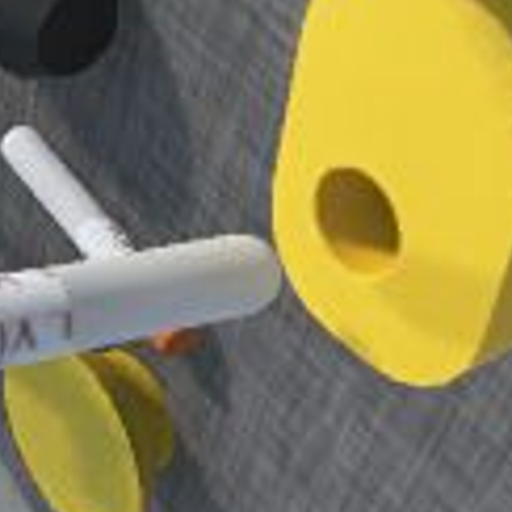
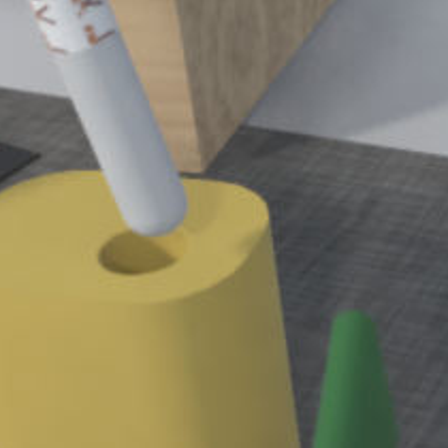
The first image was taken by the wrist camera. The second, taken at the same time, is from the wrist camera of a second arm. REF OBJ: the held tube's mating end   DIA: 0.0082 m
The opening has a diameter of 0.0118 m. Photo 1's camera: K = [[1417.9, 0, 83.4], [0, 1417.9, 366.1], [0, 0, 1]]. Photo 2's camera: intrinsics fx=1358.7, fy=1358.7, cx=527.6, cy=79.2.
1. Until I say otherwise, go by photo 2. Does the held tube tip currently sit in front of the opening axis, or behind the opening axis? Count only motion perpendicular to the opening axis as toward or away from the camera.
in front

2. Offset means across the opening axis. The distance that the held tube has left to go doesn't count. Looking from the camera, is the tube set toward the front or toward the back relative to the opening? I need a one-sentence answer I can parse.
It is set toward the front.

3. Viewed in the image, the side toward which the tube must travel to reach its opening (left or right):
Left

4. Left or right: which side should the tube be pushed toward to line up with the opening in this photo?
left

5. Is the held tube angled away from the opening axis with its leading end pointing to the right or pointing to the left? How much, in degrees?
right, 11°

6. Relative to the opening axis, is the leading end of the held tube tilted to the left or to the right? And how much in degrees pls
right, 11°
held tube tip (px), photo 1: (269, 268)
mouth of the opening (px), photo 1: (355, 223)
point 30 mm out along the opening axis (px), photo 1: (118, 326)
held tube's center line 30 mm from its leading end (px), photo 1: (29, 316)
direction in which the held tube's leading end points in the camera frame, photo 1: [0.81, -0.19, 0.56]
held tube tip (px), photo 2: (165, 230)
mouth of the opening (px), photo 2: (144, 248)
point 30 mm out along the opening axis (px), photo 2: (106, 46)
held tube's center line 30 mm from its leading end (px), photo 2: (78, 23)
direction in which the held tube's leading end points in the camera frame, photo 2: [0.22, 0.87, 0.45]
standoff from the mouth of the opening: 6 mm
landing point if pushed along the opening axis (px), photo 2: (172, 271)
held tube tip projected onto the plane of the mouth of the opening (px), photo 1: (315, 248)
